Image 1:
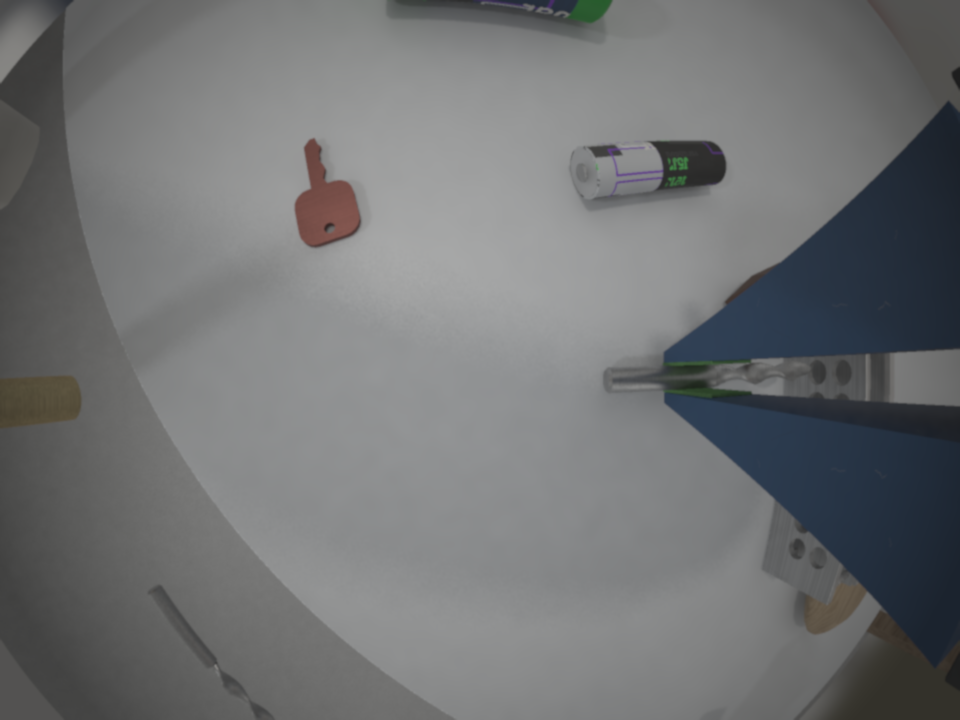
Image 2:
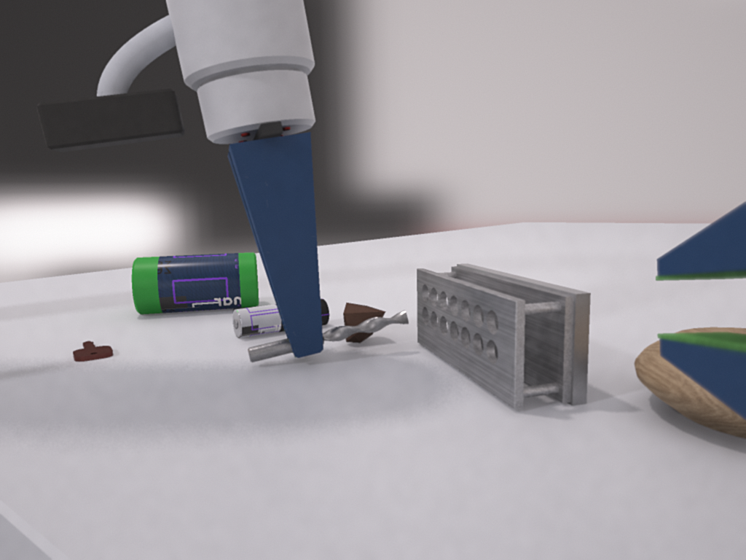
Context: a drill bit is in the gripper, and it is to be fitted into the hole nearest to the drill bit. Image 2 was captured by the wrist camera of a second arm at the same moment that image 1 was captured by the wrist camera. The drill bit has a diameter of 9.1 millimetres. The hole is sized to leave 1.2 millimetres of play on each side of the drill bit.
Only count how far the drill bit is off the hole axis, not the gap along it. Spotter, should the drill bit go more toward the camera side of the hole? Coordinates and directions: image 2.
Yes
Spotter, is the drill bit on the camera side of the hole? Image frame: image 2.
No
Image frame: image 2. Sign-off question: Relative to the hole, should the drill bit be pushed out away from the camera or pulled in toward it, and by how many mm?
In toward the camera, 1.3 mm
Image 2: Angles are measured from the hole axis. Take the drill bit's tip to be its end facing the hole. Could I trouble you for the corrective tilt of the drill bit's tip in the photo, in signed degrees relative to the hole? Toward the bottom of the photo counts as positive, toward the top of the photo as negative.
+9°
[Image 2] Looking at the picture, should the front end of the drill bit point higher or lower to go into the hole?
lower
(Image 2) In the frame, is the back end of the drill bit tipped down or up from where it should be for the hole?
down
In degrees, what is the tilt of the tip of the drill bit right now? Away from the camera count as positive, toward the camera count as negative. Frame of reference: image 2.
-2°
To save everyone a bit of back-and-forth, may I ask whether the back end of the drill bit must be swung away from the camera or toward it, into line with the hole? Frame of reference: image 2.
Toward
